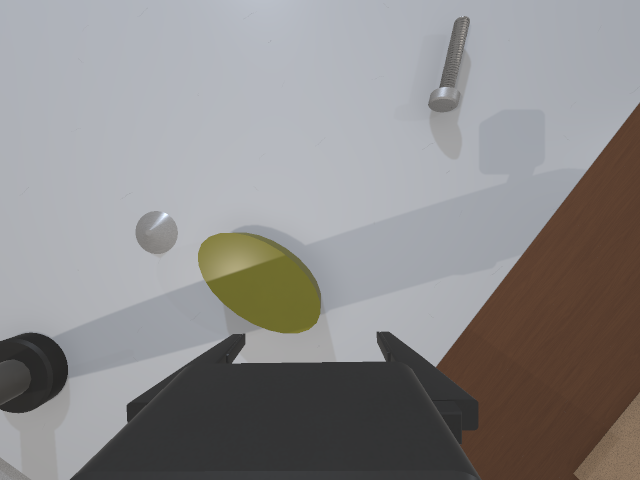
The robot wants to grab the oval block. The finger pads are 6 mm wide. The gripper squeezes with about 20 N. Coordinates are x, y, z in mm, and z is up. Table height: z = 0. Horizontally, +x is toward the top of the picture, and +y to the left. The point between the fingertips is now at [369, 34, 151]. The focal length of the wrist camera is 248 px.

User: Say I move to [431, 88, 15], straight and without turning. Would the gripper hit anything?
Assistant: Yes.

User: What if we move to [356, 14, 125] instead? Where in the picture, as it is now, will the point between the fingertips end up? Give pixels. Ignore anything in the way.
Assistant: [341, 339]

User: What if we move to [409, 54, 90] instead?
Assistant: [290, 258]
